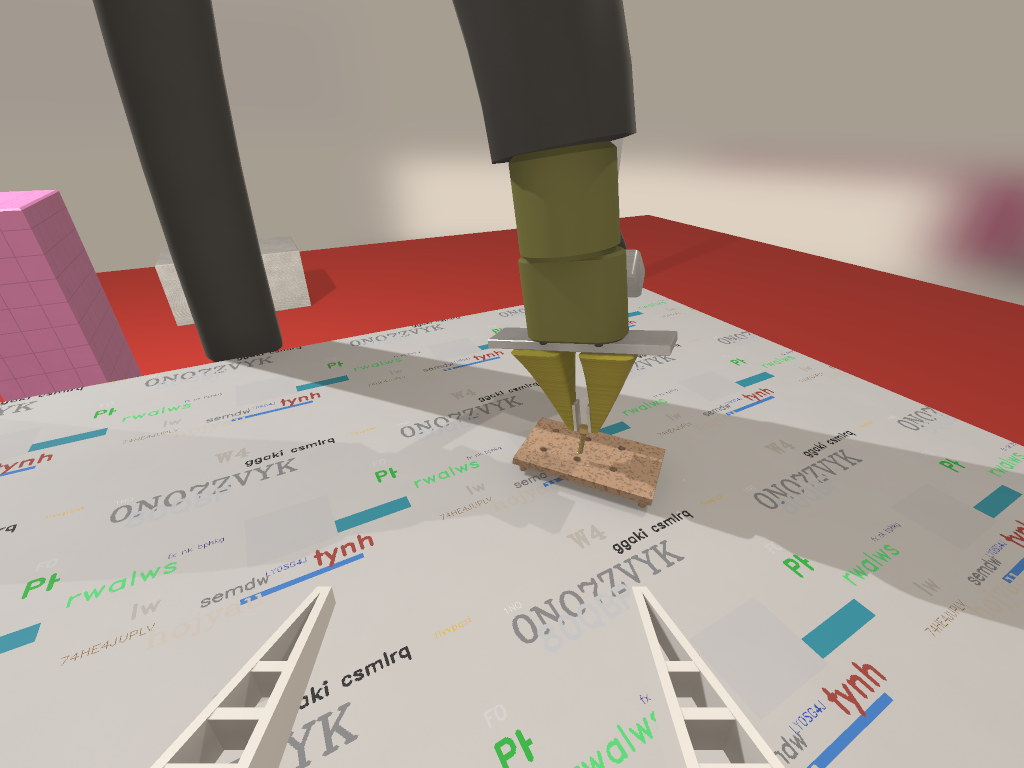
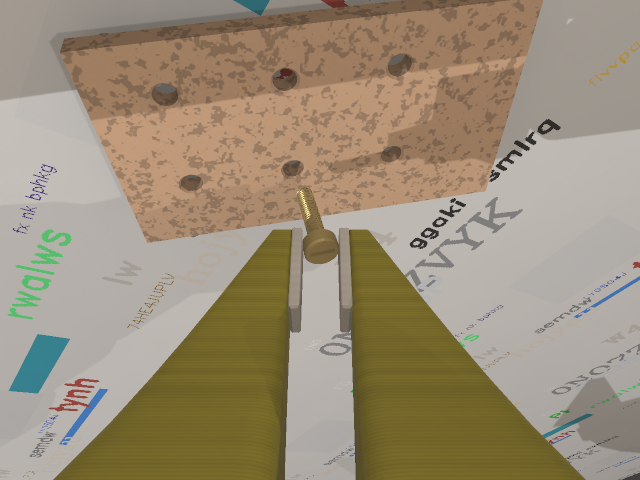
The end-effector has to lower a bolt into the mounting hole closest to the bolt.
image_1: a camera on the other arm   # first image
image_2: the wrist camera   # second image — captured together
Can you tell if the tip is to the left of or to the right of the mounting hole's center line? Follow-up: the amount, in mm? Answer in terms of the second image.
right, 1 mm
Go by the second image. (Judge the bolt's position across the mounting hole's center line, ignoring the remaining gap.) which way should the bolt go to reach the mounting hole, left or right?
left
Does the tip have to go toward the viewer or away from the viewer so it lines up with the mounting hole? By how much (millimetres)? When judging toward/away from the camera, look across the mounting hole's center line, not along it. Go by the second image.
toward, 2 mm
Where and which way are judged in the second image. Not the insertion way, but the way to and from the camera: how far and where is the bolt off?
2 mm too far from the camera
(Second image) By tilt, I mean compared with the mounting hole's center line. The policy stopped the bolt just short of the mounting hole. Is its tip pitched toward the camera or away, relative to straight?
Its tip is pitched away from the camera.
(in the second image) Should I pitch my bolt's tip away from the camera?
No.
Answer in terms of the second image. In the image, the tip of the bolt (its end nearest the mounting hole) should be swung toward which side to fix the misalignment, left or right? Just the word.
right
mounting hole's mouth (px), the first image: (577, 458)
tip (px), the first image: (579, 452)
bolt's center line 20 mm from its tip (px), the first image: (584, 427)
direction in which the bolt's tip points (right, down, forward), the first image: [-0.09, 0.90, 0.44]
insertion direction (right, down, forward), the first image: [-0.01, 0.86, 0.51]
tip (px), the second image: (304, 193)
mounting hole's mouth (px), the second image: (293, 169)
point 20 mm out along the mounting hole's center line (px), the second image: (306, 230)
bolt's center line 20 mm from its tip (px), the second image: (322, 251)
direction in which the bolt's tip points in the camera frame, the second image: [-0.21, -0.67, 0.72]
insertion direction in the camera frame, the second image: [-0.18, -0.74, 0.65]
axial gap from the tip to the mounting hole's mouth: 7 mm
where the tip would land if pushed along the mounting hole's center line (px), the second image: (299, 174)
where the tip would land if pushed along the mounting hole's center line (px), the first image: (578, 460)
